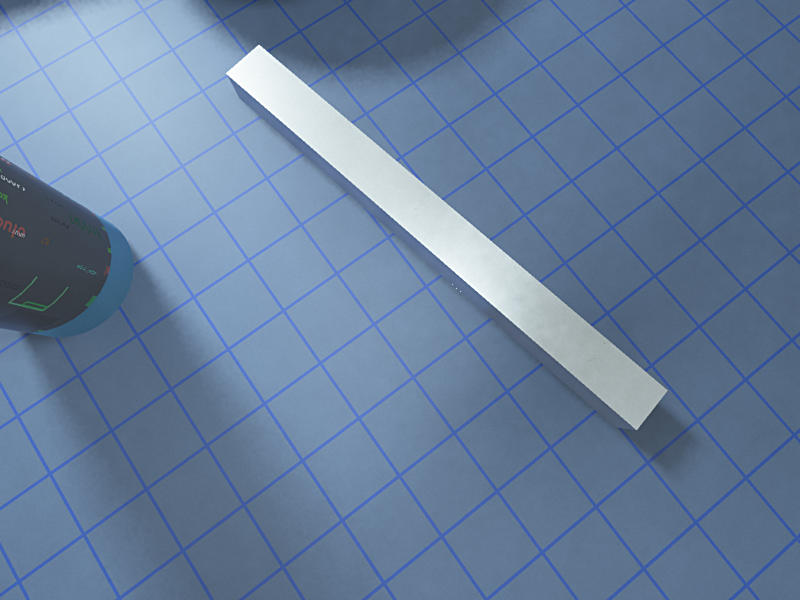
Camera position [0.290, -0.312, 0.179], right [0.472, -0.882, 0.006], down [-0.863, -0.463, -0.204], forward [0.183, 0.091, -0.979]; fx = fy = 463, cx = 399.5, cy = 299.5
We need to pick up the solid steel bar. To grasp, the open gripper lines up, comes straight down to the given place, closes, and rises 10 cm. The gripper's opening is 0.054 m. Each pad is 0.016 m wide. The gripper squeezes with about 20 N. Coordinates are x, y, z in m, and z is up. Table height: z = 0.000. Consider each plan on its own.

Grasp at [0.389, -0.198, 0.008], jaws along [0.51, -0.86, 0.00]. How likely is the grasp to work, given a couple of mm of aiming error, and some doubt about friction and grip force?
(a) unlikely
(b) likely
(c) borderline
a

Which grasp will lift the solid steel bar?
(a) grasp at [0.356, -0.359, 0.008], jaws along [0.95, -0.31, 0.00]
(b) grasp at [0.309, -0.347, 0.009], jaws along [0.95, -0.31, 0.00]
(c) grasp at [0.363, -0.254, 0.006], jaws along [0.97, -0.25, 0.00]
(c)

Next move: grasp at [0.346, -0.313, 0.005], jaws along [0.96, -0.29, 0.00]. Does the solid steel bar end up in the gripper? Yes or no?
Yes

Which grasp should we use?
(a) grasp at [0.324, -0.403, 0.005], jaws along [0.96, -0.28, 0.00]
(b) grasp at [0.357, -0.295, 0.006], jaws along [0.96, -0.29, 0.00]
(b)

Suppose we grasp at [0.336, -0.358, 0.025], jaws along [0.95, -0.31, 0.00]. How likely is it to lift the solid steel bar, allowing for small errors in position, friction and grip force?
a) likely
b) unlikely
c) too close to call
b

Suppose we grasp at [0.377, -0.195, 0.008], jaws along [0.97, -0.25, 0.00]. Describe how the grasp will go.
It swings in the fingers, since they grip too far from its center of mass.

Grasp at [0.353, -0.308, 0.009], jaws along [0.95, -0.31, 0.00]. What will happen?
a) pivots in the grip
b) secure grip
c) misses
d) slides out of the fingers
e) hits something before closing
b
